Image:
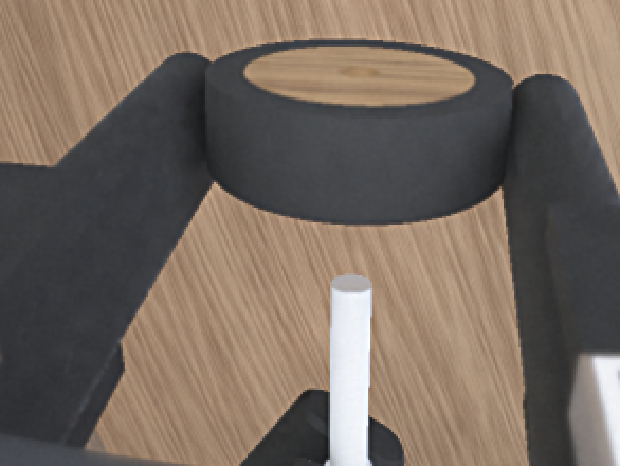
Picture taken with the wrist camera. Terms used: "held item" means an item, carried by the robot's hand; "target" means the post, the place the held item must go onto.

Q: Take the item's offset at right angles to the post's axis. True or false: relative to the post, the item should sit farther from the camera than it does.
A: False
